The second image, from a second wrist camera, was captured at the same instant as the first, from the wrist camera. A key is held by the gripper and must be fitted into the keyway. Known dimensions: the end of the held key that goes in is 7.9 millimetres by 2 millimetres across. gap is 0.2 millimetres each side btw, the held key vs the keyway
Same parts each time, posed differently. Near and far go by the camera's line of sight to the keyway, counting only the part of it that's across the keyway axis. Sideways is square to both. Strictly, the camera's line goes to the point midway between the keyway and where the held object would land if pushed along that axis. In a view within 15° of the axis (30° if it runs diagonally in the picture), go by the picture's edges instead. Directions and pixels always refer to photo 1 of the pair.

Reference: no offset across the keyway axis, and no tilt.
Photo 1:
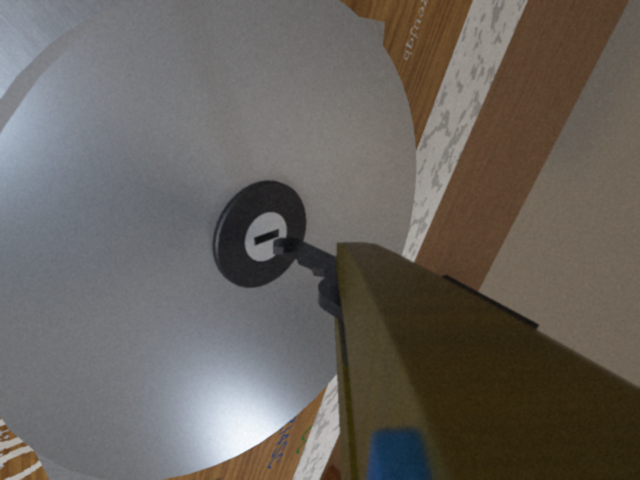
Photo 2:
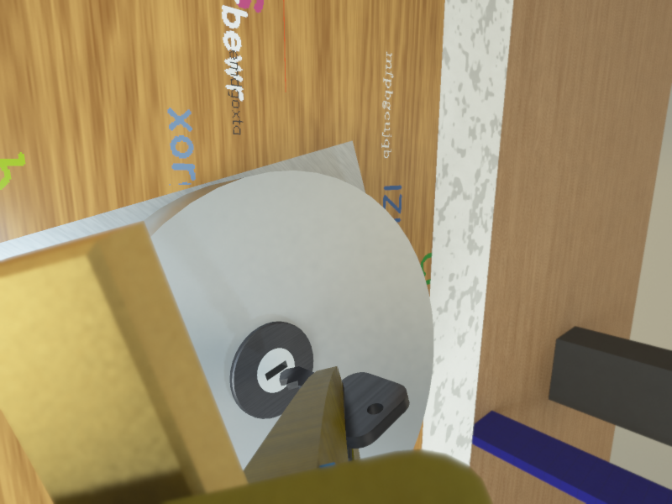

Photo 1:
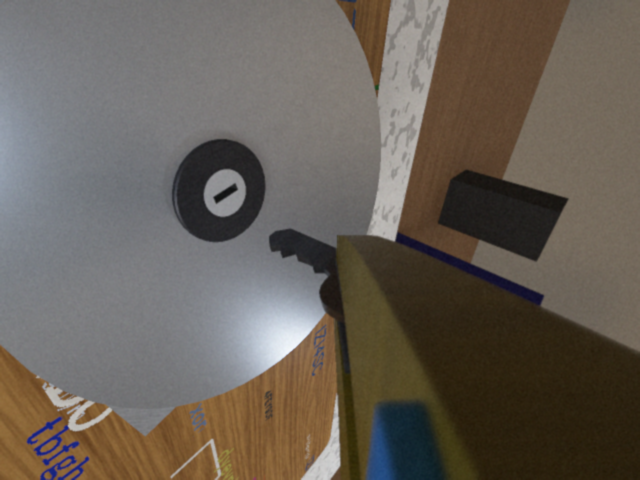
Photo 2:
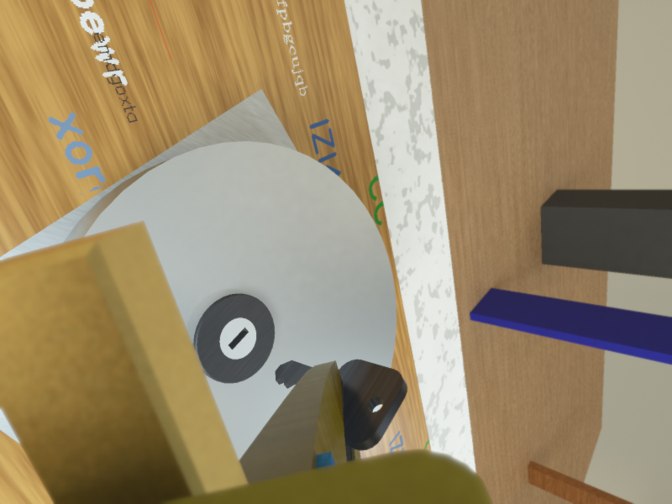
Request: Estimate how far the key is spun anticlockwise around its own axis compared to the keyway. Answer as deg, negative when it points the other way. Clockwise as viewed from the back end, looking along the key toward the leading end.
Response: 1

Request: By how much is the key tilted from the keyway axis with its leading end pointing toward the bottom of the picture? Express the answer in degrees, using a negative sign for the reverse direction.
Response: -1

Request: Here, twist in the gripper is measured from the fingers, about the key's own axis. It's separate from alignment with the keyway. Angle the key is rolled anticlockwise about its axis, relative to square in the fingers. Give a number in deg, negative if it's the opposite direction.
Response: 19

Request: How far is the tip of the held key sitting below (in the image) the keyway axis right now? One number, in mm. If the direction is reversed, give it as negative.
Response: 6.1

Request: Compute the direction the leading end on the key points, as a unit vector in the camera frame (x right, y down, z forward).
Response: [-0.74, -0.31, 0.59]

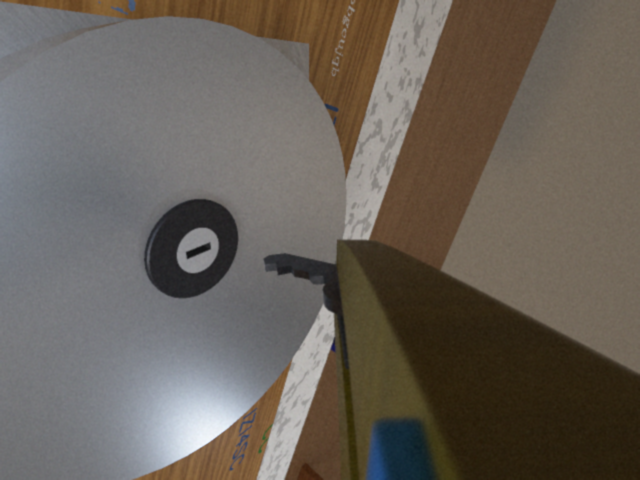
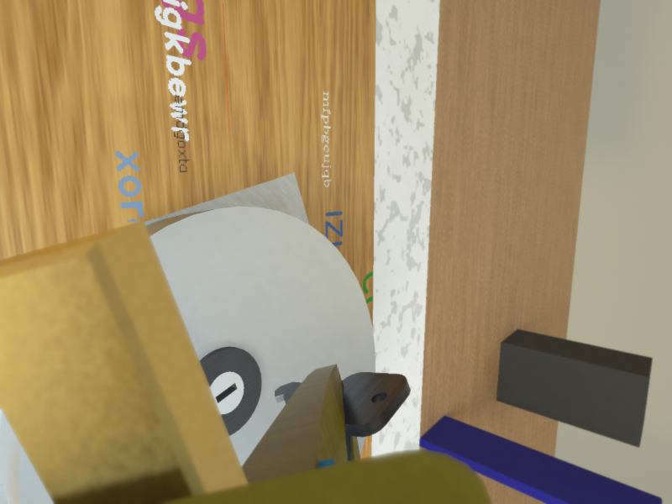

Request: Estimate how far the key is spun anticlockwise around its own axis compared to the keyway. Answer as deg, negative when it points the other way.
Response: -1

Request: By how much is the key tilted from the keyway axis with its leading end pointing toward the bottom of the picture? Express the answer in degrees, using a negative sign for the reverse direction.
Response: 7

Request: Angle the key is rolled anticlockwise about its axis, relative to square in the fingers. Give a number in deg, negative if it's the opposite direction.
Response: -1

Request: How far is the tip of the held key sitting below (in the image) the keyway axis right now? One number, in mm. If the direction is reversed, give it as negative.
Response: -5.4

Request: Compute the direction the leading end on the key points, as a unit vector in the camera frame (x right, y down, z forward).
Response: [-0.81, -0.13, 0.57]

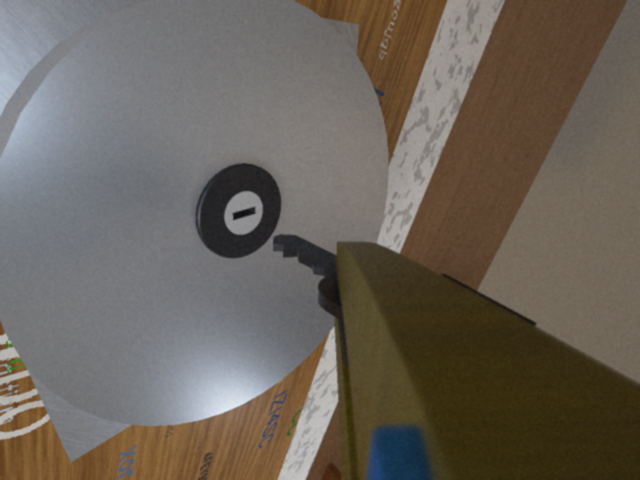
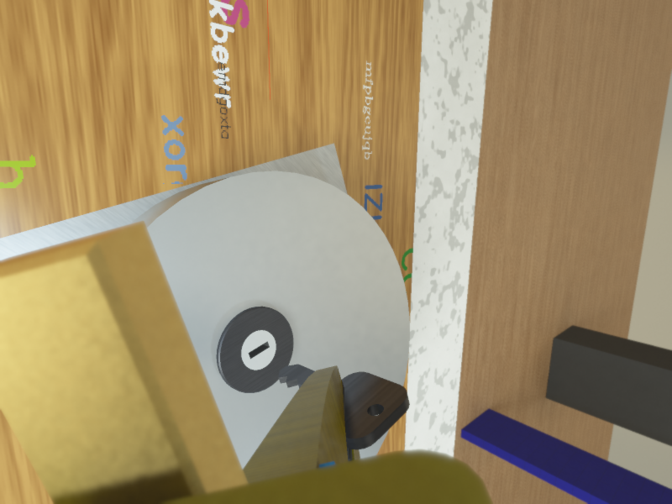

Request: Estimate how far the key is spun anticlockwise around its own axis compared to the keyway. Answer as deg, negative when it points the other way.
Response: 0

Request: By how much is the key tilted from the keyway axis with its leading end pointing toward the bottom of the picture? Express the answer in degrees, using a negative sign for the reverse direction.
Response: -1

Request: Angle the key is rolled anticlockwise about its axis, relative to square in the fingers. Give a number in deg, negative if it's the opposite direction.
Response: 0

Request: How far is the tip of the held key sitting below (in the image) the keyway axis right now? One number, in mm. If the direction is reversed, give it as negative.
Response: 2.5

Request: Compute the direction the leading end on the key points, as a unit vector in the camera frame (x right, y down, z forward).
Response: [-0.71, -0.33, 0.62]
